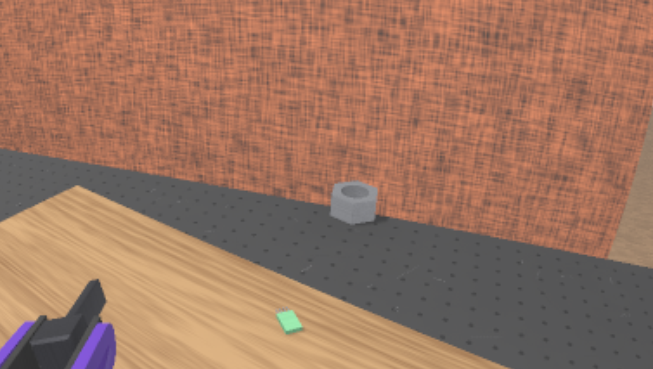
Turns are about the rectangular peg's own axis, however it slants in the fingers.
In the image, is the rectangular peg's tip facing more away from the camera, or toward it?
Away
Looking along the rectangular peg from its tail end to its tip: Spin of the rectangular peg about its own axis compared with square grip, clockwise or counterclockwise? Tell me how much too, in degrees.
12 degrees counterclockwise
